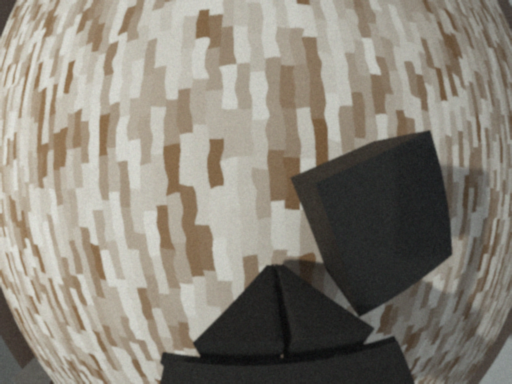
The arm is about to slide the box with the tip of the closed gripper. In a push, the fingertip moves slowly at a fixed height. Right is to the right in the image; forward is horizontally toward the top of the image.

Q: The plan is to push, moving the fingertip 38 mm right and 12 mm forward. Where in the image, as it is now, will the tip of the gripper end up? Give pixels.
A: (342, 248)

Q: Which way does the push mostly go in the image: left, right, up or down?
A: right

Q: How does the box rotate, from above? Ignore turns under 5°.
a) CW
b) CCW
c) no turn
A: b

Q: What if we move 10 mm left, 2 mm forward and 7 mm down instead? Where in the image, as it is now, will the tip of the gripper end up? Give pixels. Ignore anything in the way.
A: (256, 264)

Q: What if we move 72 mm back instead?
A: (270, 359)
